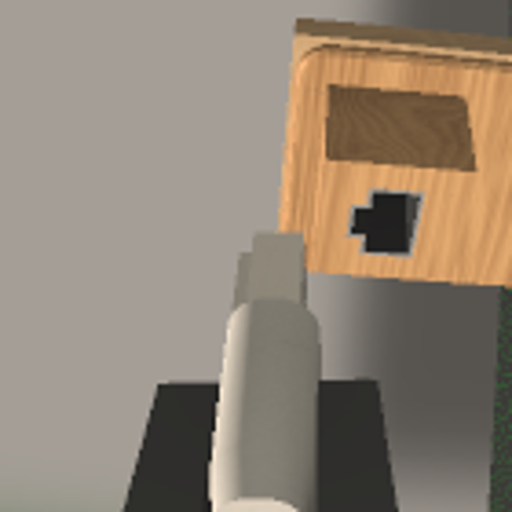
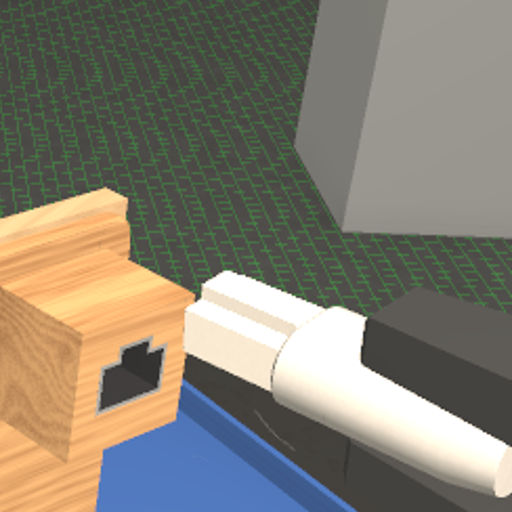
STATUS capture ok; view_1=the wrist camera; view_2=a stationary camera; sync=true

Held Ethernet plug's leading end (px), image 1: (281, 264)
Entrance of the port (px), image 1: (391, 223)
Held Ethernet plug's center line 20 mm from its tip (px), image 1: (273, 369)
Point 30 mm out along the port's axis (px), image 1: (398, 386)
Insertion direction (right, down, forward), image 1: [-0.01, -0.67, 0.75]
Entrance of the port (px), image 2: (131, 379)
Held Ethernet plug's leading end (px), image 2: (210, 311)
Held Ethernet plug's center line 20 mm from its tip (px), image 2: (340, 368)
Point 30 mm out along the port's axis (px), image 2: (296, 476)
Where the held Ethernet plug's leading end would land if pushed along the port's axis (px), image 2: (150, 280)
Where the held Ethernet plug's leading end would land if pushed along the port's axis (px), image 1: (285, 209)
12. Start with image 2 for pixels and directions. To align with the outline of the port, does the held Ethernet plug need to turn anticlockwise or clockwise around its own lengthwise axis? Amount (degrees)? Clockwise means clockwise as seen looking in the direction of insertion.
Clockwise, 7°
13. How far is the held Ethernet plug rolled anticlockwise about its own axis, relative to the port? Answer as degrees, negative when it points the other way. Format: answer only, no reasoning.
7
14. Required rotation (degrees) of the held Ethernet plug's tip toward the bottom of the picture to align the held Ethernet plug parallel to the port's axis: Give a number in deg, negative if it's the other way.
-3
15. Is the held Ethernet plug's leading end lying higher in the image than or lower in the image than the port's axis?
Higher
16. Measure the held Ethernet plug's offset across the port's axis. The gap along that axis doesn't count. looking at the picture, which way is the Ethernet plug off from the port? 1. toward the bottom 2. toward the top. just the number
2
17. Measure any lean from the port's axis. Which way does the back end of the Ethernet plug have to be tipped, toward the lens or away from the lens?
Toward the lens
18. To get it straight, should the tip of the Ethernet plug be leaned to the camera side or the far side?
Lean it 4° to the far side.
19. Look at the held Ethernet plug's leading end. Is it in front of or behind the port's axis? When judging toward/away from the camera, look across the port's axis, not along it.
In front
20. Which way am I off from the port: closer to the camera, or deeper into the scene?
Closer to the camera.
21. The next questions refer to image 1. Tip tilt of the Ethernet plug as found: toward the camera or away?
As found, the tip is tilted 5° away from the camera.
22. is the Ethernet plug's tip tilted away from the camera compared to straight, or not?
yes
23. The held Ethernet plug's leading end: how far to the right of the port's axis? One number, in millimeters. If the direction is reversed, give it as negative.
-15
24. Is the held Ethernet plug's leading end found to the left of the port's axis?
Yes
